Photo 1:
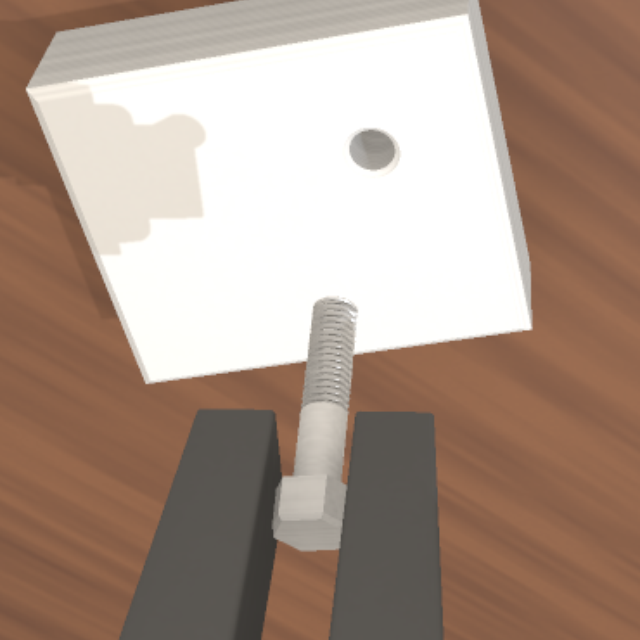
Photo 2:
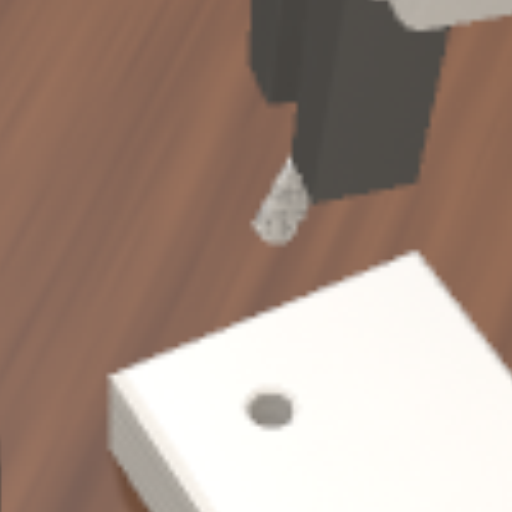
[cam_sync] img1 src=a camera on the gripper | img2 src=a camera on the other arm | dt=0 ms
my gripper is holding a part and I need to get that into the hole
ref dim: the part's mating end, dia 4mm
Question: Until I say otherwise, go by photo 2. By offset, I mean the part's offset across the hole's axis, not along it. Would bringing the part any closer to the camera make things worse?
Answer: Yes
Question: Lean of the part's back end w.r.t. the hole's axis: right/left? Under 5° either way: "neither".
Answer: right
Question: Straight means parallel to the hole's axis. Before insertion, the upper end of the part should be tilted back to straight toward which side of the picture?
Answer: Left
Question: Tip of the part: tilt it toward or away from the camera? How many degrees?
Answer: Away, 6°
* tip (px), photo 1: (335, 308)
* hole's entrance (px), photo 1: (371, 153)
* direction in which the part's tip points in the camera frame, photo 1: [0.04, -0.85, 0.53]
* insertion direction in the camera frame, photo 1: [0.02, -0.61, 0.79]
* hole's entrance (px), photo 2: (271, 407)
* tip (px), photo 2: (272, 230)
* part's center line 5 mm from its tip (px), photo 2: (292, 194)
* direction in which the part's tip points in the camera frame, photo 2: [-0.40, 0.62, 0.68]
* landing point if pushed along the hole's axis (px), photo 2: (259, 417)
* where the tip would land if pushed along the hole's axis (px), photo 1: (361, 139)
